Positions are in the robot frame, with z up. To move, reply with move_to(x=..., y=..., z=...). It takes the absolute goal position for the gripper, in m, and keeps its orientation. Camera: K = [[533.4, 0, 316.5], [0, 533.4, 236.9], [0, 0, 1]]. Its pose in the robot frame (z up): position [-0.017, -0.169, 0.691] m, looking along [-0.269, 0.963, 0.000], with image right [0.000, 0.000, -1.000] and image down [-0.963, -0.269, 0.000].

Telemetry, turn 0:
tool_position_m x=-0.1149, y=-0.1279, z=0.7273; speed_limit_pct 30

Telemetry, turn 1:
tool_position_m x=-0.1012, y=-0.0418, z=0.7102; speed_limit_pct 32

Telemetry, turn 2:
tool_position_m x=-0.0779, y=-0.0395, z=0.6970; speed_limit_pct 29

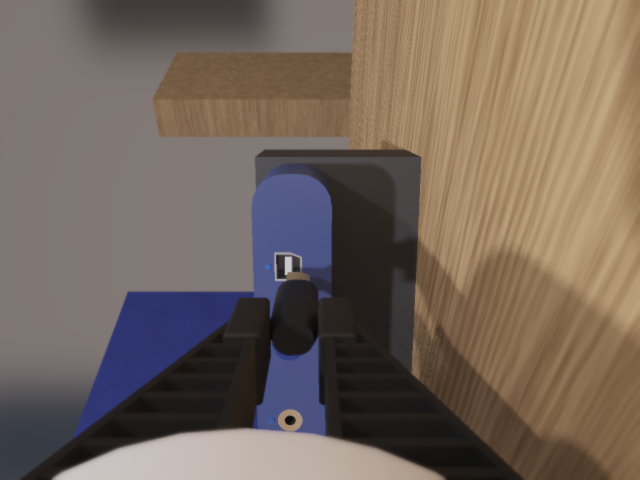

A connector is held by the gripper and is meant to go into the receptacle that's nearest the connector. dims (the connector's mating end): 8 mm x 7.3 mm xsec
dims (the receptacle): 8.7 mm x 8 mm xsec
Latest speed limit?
29%
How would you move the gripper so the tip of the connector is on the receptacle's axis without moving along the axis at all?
move_to(x=-0.0737, y=-0.0393, z=0.7007)
